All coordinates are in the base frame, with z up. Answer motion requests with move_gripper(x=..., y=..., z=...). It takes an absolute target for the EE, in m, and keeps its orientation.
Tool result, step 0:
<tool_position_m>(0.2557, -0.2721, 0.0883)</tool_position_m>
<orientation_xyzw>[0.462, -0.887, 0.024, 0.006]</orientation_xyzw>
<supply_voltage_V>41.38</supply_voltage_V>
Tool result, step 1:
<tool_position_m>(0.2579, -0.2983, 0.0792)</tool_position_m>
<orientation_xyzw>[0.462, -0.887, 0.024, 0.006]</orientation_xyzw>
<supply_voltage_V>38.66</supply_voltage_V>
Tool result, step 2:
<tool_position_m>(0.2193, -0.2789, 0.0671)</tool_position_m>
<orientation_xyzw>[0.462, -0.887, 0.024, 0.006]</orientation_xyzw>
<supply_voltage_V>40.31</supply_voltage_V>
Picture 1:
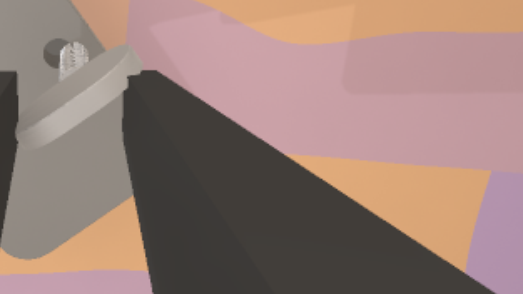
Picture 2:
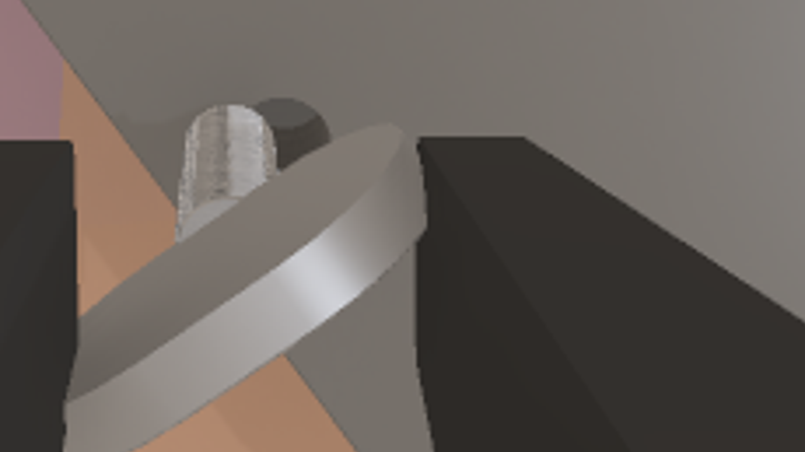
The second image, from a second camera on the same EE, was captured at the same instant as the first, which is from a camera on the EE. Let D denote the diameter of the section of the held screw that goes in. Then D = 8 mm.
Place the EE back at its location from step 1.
move_gripper(x=0.2579, y=-0.2983, z=0.0792)
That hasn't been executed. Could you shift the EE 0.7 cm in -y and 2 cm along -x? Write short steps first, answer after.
Now at (0.2193, -0.2789, 0.0671)
Move by (-0.0200, -0.0070, 0.0000)
x: 0.2193 - 0.0200 = 0.1993
y: -0.2789 - 0.0070 = -0.2859
z: 0.0671 + 0.0000 = 0.0671
Answer: move_gripper(x=0.1993, y=-0.2859, z=0.0671)
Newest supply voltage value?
40.31 V
